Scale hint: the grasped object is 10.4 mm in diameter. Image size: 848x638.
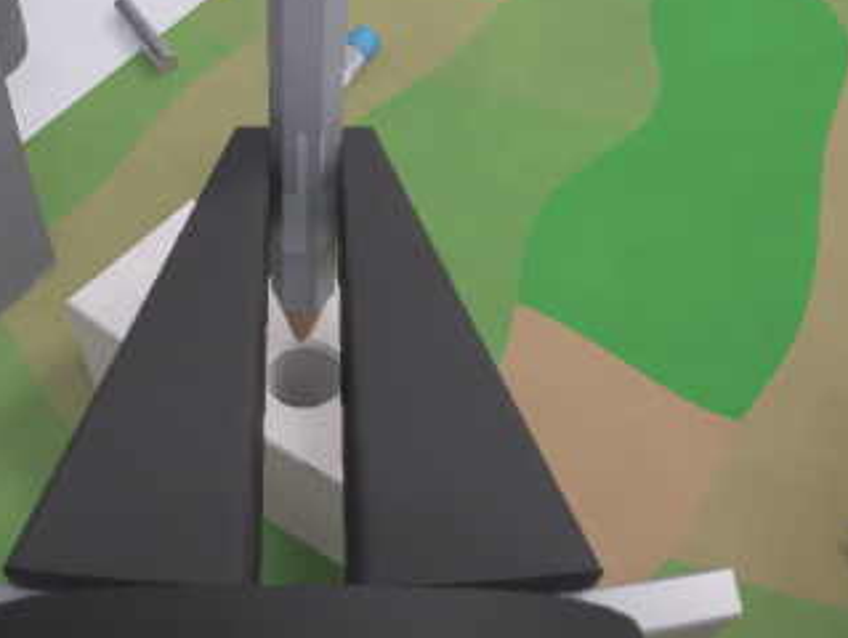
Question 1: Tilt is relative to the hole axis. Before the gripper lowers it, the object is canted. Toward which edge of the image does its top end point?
Right
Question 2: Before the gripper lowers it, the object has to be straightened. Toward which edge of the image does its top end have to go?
Left
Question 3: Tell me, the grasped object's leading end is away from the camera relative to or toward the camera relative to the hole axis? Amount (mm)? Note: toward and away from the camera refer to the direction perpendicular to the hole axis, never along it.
toward, 2 mm
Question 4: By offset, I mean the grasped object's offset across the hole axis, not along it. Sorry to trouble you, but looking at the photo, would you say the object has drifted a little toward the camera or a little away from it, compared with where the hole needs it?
toward
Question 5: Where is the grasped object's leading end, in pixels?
(301, 346)
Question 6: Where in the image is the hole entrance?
(303, 373)
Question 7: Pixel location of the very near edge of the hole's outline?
(305, 404)
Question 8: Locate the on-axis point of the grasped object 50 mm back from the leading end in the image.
(305, 123)
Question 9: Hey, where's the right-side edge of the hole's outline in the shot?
(341, 371)
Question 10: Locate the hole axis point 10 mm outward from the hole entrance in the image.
(301, 342)
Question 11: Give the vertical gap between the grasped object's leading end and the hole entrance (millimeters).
11 mm
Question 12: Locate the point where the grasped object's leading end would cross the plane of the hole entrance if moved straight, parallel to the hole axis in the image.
(303, 380)
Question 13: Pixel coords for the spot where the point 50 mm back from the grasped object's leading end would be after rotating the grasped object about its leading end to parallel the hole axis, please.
(289, 130)
